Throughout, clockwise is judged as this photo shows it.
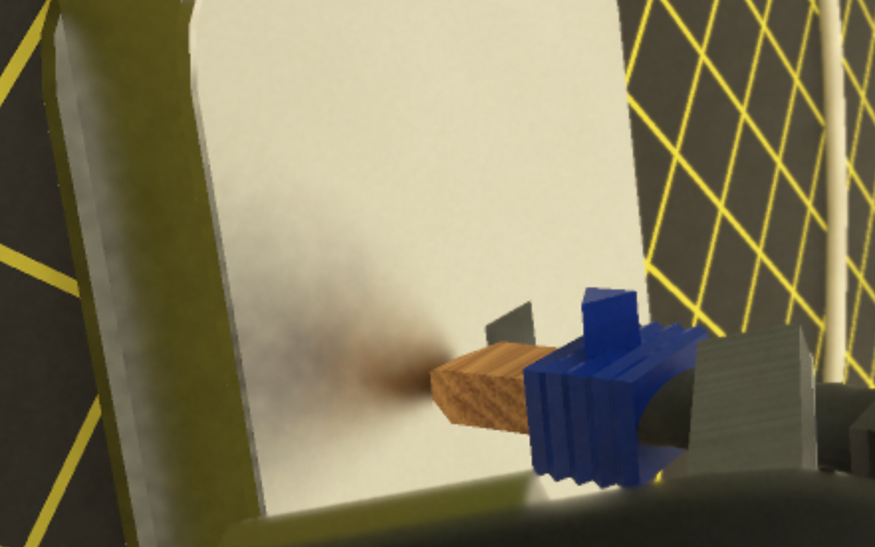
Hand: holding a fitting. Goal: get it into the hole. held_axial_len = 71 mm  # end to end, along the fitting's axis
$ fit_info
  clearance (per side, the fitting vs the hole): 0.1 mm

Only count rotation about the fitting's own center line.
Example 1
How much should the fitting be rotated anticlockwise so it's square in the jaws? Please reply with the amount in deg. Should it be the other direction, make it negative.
27
